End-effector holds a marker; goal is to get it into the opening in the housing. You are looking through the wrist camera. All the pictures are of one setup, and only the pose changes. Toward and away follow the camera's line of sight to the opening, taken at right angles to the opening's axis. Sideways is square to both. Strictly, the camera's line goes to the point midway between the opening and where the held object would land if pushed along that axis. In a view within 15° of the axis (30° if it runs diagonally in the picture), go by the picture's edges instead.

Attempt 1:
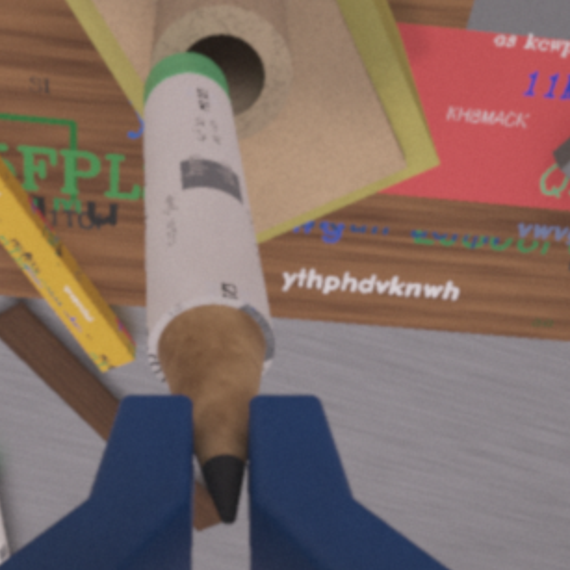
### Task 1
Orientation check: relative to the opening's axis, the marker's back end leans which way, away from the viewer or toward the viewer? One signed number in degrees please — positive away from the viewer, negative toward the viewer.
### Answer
-4
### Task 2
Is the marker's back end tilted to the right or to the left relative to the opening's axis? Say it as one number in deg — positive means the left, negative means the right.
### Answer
-4
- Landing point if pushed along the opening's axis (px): x=185, y=91

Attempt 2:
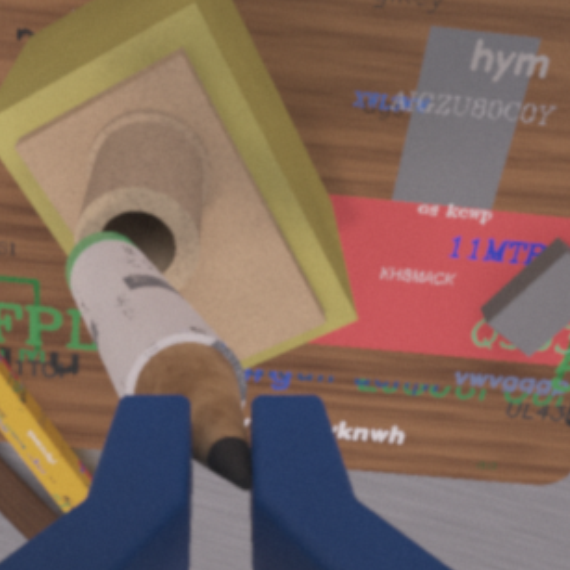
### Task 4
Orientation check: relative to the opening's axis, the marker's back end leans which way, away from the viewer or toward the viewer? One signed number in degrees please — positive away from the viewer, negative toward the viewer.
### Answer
-19
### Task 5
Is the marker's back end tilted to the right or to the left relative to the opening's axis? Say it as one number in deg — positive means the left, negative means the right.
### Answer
-10
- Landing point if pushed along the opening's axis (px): x=108, y=248

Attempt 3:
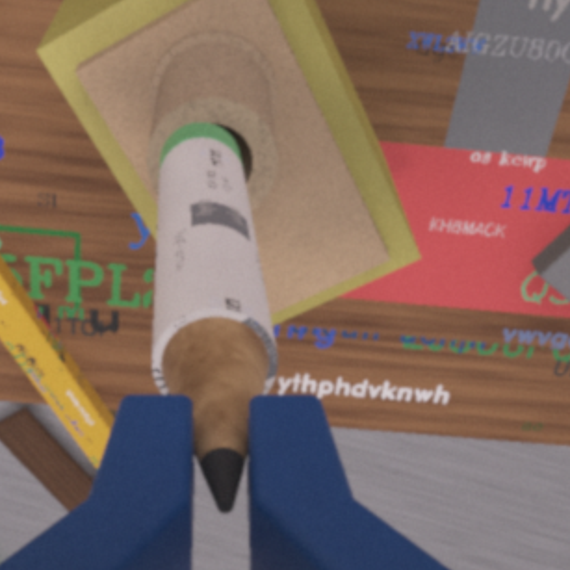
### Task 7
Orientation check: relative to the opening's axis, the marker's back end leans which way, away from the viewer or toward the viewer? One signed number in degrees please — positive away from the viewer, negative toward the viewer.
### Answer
-4
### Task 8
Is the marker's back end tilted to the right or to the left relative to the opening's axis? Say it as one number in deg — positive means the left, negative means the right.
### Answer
-2
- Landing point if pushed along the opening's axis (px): x=200, y=149

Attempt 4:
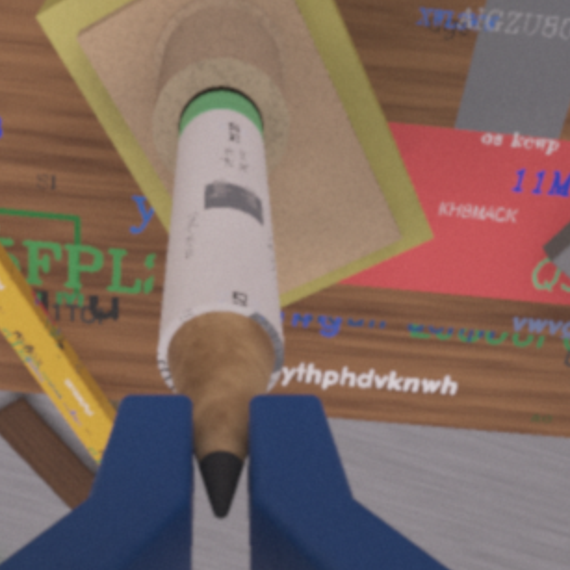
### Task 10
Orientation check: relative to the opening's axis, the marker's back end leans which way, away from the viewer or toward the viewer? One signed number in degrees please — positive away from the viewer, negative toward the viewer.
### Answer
0
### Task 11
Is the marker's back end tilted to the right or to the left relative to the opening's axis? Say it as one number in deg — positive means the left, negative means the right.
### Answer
0
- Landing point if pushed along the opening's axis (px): x=220, y=129

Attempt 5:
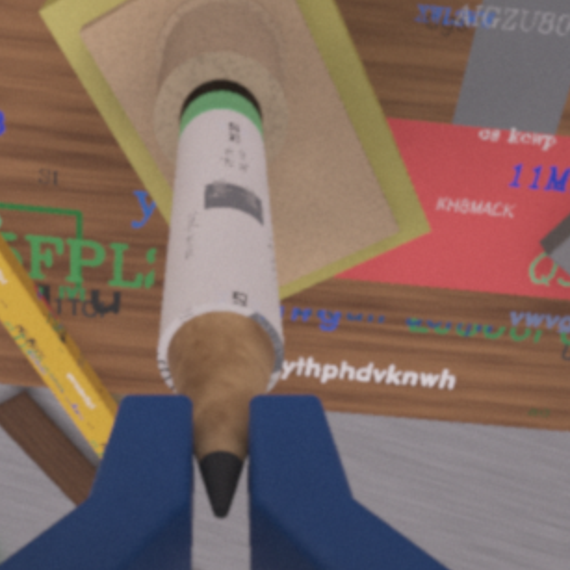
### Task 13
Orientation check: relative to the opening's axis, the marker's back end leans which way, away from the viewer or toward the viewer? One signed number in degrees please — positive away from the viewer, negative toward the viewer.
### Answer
0
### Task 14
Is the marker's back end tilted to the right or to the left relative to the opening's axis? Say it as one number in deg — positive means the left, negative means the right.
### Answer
0
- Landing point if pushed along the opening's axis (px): x=220, y=121

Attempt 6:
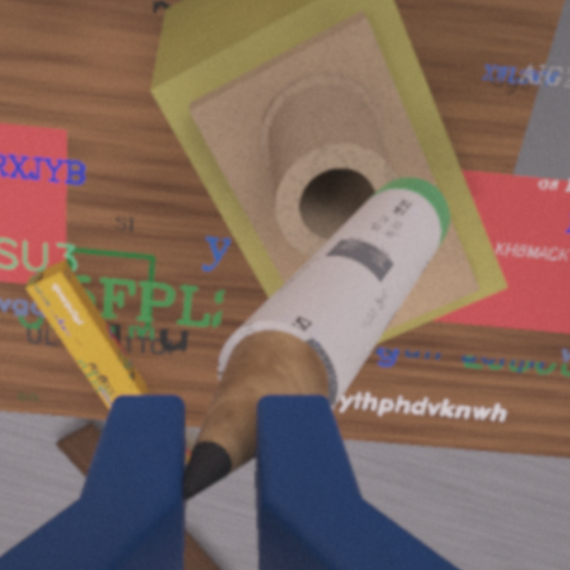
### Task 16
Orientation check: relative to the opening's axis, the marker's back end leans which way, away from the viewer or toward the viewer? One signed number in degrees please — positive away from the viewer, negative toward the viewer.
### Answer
-16
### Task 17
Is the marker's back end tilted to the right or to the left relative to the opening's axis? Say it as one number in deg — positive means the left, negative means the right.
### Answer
17
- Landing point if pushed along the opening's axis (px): x=396, y=181

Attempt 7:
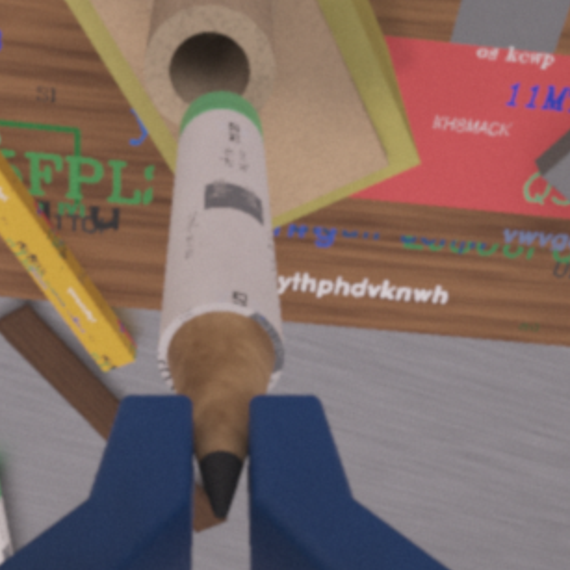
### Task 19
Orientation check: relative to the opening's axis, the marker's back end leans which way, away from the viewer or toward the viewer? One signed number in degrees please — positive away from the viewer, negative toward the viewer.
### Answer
-7
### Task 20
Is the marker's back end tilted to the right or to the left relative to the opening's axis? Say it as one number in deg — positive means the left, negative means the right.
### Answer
0
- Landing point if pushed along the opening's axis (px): x=221, y=92
